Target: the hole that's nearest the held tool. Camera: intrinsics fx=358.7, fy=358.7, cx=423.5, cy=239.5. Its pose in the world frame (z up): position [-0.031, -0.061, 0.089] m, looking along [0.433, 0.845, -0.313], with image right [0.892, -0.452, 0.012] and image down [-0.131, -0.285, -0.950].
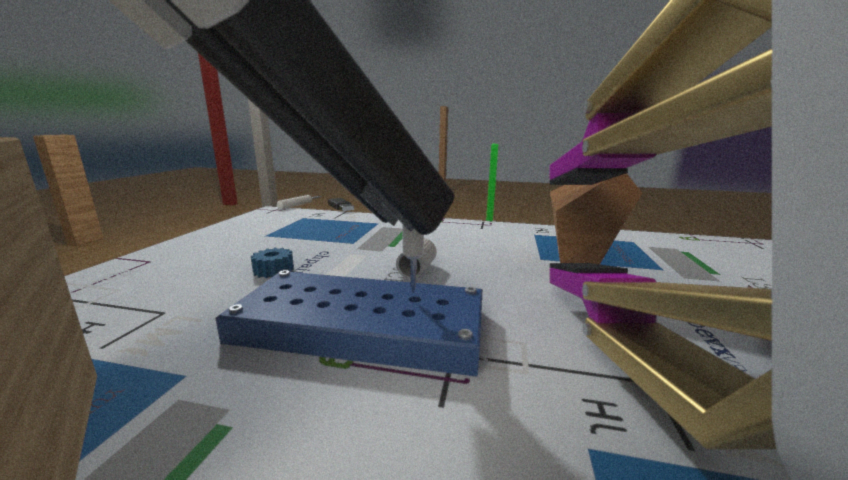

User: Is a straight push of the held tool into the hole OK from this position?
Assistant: Yes. It's lined up and straight, so push it straight in.

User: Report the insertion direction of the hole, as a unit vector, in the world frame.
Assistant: [0.00, 0.00, -1.00]

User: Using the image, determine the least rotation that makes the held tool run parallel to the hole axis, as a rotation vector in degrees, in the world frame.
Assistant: [0, 0, 0]

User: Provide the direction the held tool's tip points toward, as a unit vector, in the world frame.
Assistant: [0.00, 0.00, -1.00]

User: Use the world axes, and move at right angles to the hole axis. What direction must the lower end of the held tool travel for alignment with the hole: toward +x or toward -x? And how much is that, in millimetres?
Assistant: +x, 1.1 mm
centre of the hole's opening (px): (415, 299)
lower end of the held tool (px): (413, 293)
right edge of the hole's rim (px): (421, 299)
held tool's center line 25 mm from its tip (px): (413, 239)
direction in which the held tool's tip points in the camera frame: [-0.01, 0.95, 0.31]
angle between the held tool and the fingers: 46°
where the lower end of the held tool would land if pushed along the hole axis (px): (413, 300)
